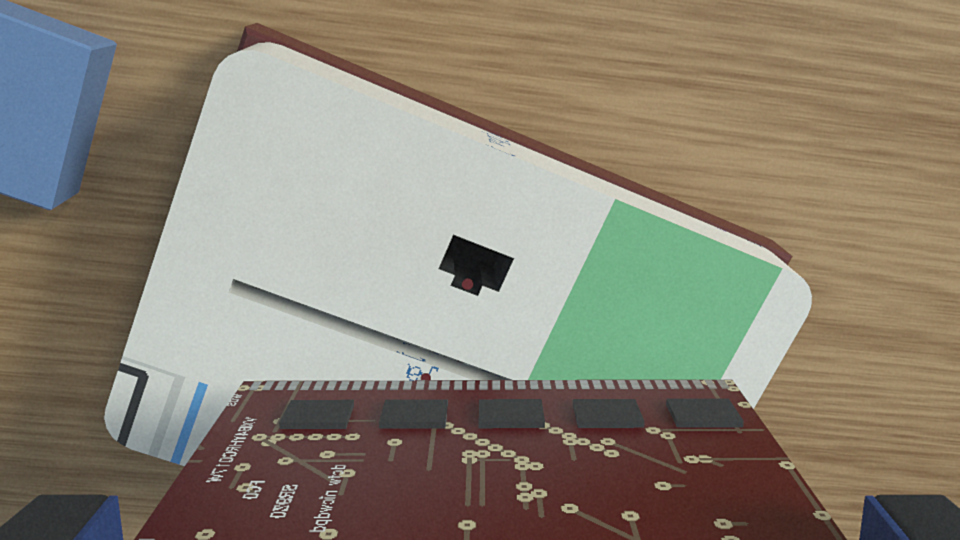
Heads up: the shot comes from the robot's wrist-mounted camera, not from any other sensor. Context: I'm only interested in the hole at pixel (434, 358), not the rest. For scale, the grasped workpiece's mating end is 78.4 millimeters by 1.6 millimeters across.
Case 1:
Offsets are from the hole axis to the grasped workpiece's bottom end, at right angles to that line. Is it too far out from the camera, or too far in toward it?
Too far in toward the camera, 6.6 mm.
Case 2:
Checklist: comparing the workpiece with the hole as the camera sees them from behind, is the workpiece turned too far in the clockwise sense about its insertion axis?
No
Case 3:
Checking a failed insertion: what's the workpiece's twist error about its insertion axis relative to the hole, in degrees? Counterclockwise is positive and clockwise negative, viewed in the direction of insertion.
23°
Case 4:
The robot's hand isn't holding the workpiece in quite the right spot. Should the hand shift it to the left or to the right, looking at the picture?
It should shift it to the left.
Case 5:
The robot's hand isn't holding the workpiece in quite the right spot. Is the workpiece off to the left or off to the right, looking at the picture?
It's off to the right.
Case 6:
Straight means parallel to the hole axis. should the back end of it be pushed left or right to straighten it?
right
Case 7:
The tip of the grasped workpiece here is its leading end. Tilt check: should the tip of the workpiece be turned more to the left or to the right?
left
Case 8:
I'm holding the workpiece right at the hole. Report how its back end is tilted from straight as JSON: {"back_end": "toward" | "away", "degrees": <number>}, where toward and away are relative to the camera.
{"back_end": "toward", "degrees": 4}
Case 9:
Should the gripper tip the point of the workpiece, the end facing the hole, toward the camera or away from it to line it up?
Toward the camera
